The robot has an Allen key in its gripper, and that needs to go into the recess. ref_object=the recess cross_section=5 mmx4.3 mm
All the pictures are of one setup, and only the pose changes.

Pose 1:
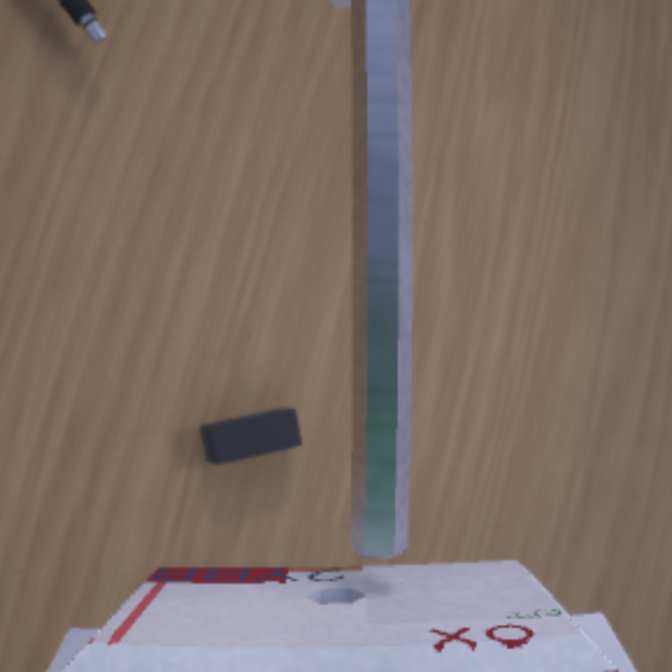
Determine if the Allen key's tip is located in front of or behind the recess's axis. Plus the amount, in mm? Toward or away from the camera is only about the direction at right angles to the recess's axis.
0 mm

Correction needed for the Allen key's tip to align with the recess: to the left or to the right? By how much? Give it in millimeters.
left, 4 mm

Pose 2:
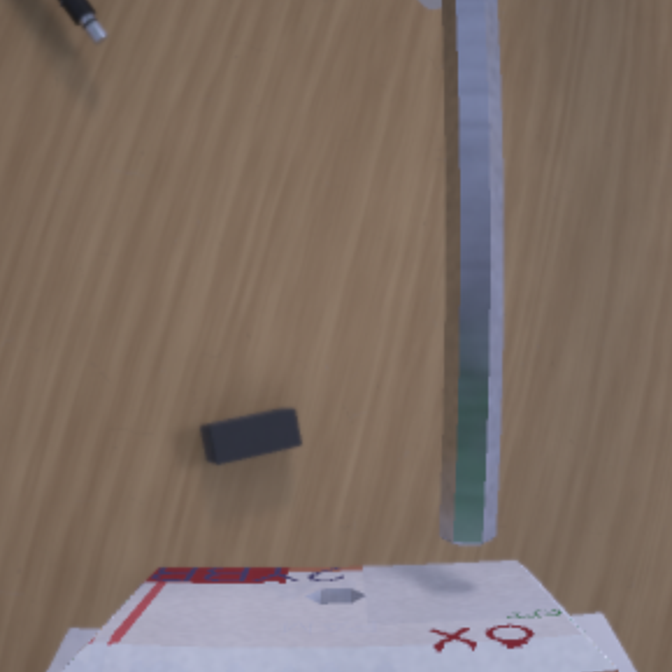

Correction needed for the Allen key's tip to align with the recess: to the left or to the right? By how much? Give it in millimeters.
left, 11 mm

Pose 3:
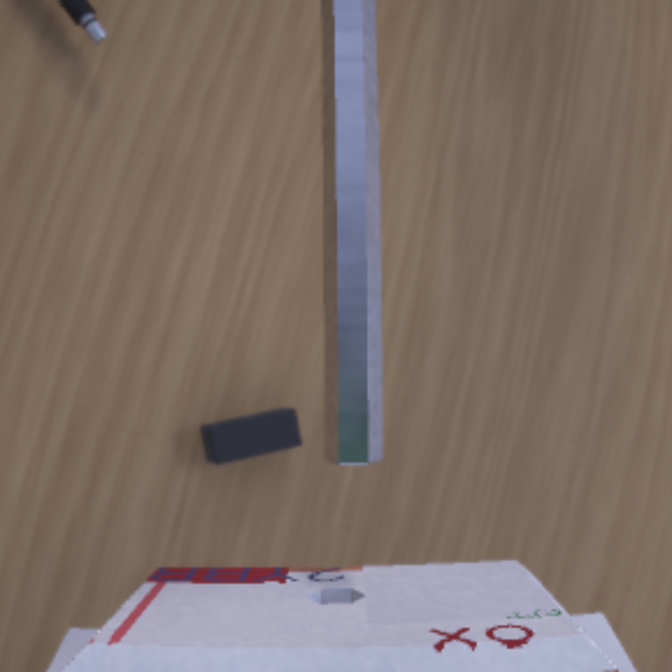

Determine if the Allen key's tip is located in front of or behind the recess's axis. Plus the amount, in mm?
0 mm

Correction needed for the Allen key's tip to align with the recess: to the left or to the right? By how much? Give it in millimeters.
left, 2 mm

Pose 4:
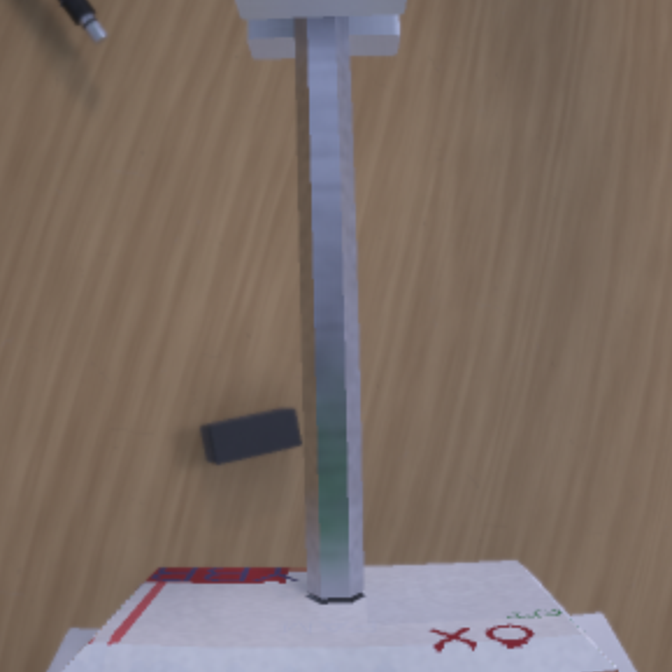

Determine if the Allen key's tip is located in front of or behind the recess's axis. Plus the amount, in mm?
0 mm

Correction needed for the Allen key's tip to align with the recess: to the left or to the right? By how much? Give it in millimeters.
0 mm

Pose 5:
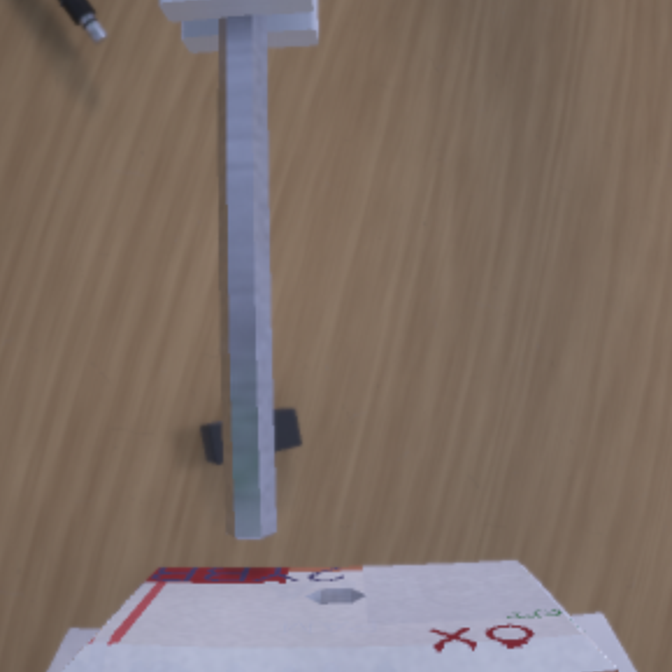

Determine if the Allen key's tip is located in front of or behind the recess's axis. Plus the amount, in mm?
behind, 7 mm

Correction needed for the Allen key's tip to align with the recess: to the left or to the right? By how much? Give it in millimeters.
right, 7 mm

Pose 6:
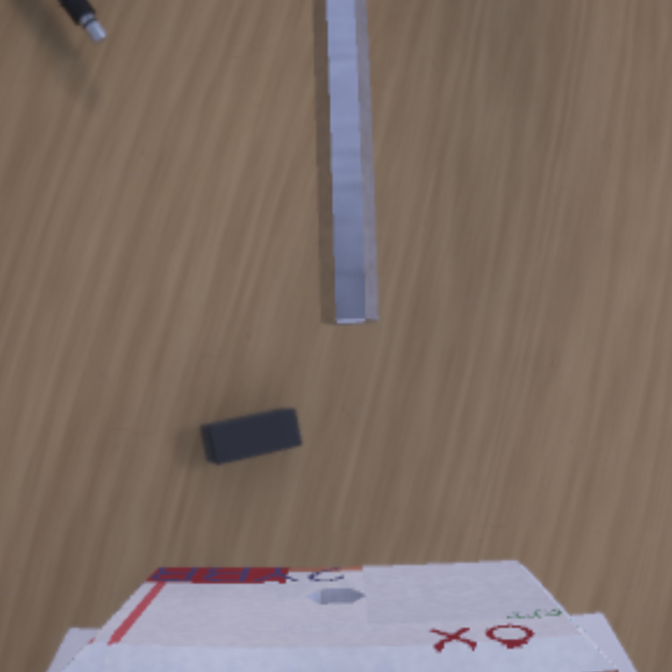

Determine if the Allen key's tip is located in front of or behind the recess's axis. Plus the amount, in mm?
0 mm

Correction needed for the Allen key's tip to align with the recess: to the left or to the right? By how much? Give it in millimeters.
left, 2 mm

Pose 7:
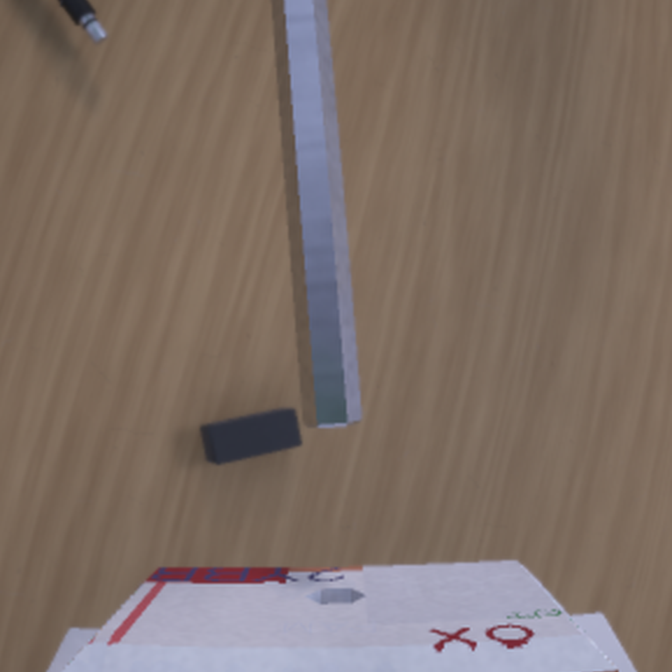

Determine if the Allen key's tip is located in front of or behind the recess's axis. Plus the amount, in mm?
in front, 1 mm

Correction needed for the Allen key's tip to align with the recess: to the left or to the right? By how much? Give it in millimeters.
0 mm
